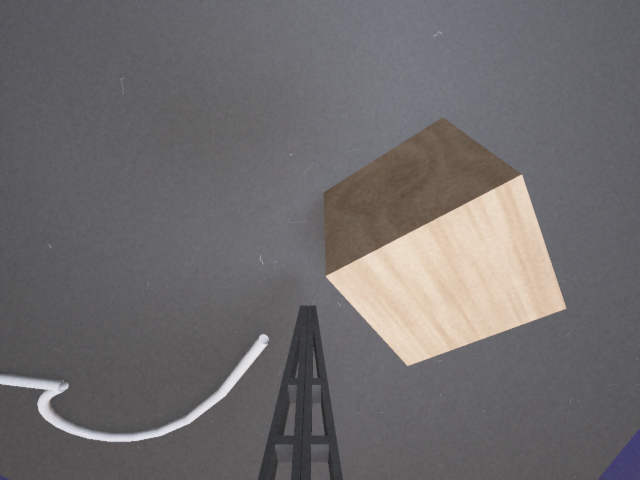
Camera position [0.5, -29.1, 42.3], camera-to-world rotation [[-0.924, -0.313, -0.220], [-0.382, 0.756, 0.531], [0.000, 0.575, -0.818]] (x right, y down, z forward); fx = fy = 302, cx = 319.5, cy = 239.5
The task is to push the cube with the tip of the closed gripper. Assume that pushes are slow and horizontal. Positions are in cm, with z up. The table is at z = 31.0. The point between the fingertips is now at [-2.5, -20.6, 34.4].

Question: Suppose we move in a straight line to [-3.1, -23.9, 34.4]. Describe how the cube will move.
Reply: It slides, and turns clockwise by about 15° (seen from above).

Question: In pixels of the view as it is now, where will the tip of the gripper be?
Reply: [360, 257]

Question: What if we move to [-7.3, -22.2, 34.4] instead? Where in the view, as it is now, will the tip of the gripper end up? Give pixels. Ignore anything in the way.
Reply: [436, 320]

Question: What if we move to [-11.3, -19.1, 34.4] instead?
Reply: [470, 381]

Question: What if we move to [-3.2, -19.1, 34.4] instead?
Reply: [311, 340]
